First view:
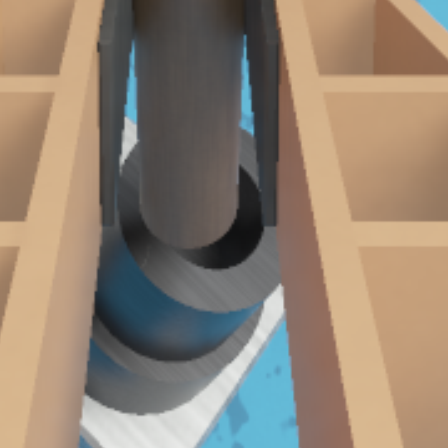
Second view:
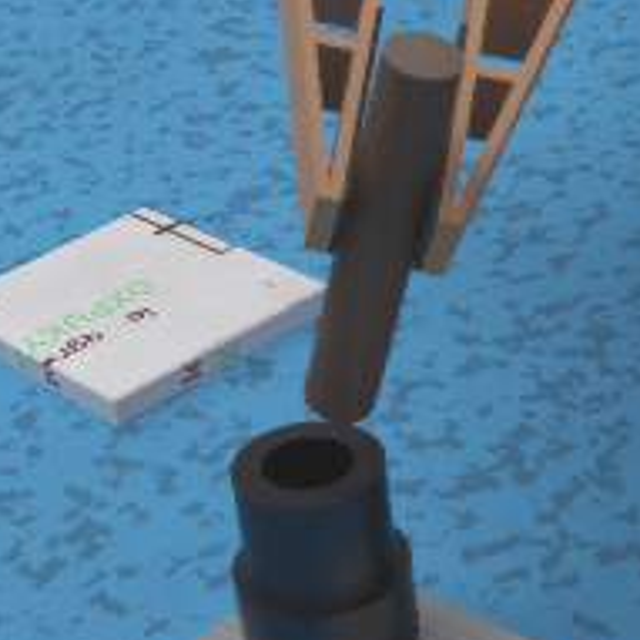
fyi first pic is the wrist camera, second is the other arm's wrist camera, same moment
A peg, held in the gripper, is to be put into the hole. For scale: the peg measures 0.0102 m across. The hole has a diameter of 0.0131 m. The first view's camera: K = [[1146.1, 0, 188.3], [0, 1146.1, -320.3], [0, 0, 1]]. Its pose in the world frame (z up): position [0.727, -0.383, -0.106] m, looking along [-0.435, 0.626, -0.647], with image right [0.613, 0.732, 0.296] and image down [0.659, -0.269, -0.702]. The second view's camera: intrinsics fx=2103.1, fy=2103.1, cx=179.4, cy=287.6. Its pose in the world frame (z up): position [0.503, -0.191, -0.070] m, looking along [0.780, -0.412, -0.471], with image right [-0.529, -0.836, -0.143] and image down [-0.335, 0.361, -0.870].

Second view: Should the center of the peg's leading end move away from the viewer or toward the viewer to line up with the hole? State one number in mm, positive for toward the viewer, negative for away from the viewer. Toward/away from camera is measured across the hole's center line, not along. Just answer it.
2.6
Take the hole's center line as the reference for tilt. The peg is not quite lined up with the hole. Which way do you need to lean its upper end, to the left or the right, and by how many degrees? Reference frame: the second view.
To the left, 15°
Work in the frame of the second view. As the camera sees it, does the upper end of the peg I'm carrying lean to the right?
Yes
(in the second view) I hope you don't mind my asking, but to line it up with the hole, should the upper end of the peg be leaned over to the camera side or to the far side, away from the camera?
Far side
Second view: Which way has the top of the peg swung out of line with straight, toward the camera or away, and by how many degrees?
Toward the camera, 12°
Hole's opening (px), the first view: (209, 207)
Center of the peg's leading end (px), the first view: (188, 201)
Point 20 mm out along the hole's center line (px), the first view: (271, 127)
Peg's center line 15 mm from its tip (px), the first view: (188, 110)
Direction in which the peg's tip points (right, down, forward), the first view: [0.00, 0.84, 0.54]
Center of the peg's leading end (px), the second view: (339, 397)
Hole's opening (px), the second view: (307, 463)
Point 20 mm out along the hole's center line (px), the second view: (290, 338)
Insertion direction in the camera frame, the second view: [0.14, 0.87, 0.47]
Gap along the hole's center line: 8.3 mm
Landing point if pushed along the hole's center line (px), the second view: (345, 448)
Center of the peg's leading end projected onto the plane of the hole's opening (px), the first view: (166, 232)
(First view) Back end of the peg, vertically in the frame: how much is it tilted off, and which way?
10°, up
